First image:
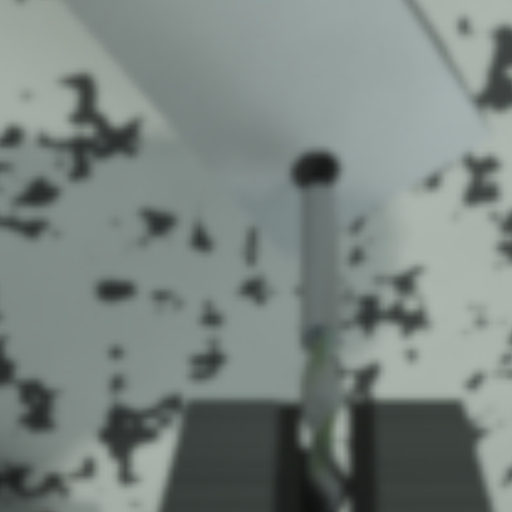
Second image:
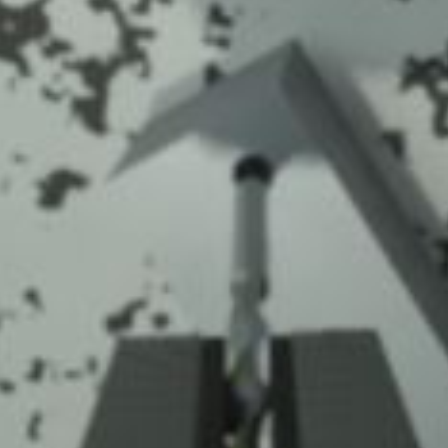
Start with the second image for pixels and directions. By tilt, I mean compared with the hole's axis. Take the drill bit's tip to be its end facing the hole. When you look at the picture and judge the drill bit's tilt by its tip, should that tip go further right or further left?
The tip should go further right.
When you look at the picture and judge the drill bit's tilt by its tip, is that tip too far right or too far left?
The tip is too far left.
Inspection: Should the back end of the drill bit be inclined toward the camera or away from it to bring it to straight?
The back end should be inclined 4° away from the camera.
